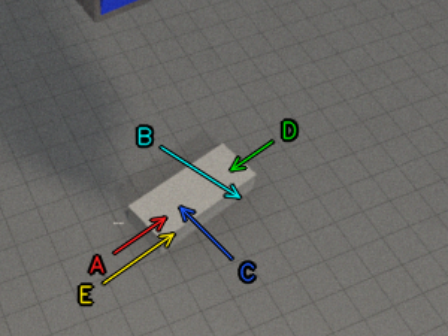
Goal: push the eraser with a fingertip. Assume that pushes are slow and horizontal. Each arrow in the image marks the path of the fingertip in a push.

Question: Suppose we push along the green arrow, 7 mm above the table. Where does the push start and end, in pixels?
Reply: From (272, 141) to (231, 169)

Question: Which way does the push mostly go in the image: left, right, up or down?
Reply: left

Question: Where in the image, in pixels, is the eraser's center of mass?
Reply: (192, 197)

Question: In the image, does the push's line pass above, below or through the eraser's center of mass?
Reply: Through it

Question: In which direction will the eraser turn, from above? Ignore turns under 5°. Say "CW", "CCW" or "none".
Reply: none
